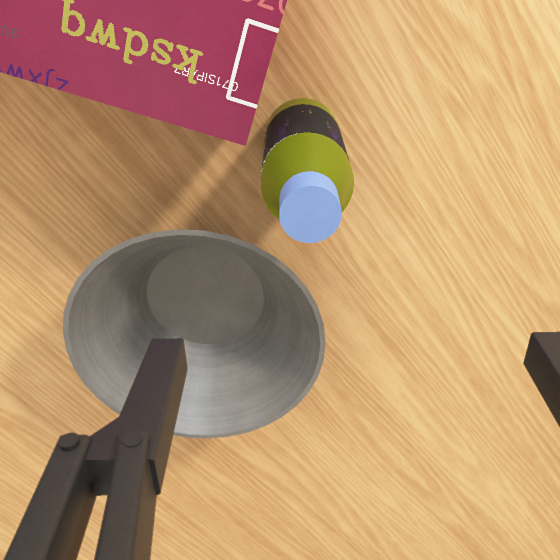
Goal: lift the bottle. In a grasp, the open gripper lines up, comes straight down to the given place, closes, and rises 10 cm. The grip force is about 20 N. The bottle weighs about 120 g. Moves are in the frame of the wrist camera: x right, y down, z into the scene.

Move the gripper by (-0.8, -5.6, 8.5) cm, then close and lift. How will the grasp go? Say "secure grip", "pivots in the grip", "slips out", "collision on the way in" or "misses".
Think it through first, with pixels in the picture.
Open fingertips: (199, 207) and (427, 203)
Their height above the table: 11.0 cm
Way in: clear.
The fingers overlap it by 0.7 cm from their tips.
Width at the pads: 2.7 cm
Once gripped, the pads press on it head-on.
Weight: about 120 g
Center of mass: (305, 164), 0.2 cm horizontally from the middle of where it's gripped
The pads can hold that.
Answer: secure grip

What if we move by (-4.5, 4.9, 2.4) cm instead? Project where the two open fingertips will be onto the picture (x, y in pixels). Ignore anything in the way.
(68, 486) and (366, 482)

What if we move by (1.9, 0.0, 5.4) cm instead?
(255, 336) and (515, 332)
